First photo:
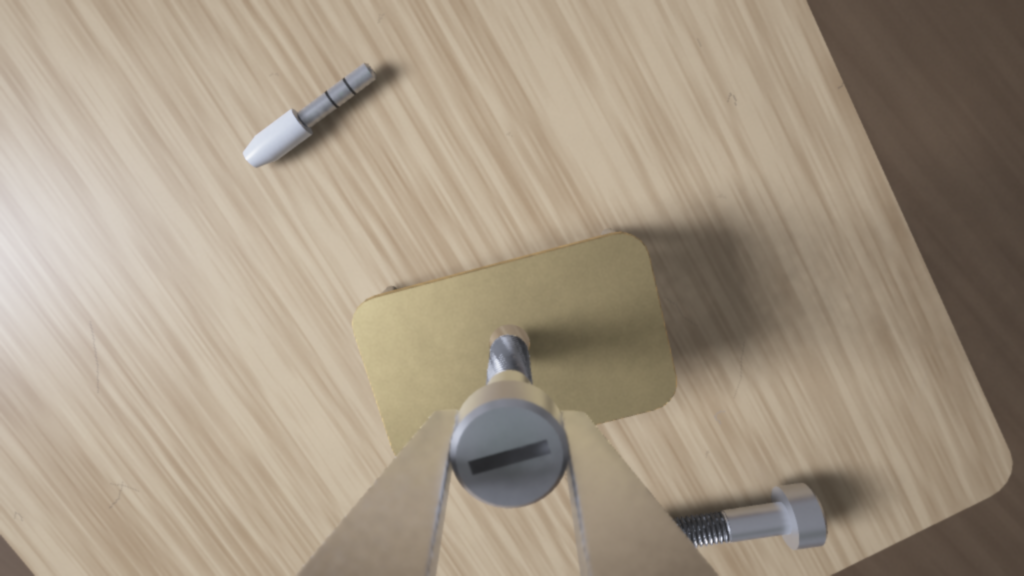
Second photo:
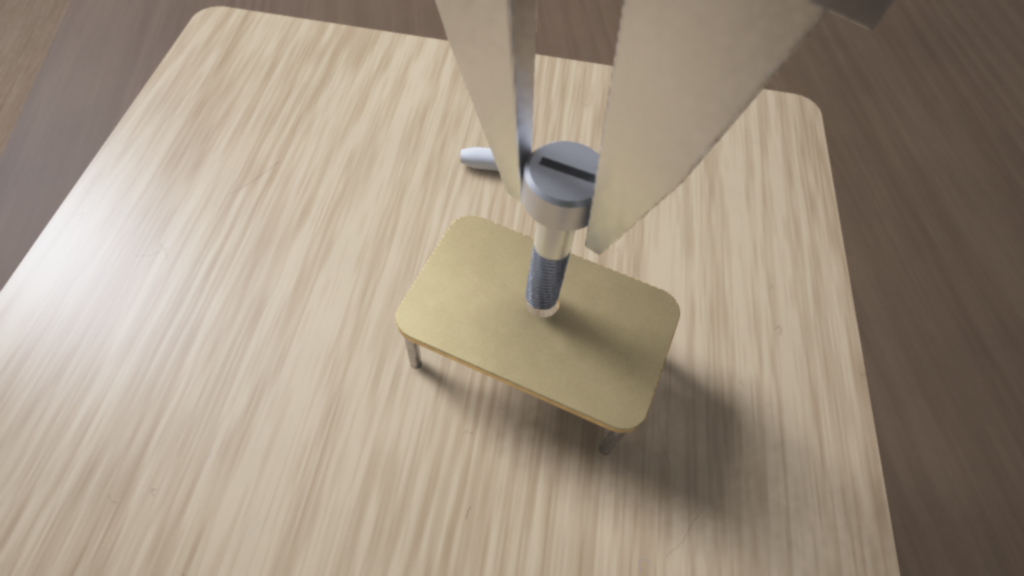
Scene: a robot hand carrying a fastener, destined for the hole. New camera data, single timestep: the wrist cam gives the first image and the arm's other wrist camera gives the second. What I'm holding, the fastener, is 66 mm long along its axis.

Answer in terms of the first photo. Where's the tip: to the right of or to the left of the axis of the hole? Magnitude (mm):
Left, 0.1 mm

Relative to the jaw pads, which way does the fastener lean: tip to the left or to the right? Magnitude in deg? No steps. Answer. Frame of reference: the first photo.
0°

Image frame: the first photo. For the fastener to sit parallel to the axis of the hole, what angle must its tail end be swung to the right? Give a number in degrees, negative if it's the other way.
0

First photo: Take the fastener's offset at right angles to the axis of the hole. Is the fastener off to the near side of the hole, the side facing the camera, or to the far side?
far

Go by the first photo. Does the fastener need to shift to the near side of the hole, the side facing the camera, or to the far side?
near

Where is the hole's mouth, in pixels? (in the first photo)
(509, 344)

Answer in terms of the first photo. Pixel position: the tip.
(509, 352)

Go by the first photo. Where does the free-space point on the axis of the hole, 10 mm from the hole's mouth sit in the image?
(509, 353)

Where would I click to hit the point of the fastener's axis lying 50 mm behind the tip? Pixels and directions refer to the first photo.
(509, 421)

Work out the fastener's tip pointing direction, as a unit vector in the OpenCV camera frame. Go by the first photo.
[0.00, -0.19, 0.98]

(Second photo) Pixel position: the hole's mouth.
(542, 302)

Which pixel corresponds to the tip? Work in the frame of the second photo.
(541, 296)

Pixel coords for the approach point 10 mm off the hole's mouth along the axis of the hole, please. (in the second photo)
(545, 288)

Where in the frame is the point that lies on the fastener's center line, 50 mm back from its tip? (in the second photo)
(560, 209)

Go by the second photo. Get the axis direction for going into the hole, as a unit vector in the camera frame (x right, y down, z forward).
[-0.06, 0.51, 0.86]

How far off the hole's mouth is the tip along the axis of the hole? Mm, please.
5.3 mm

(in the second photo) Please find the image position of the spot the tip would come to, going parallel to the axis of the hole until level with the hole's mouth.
(540, 303)

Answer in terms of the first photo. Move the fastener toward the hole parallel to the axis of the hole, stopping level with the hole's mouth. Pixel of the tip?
(509, 347)
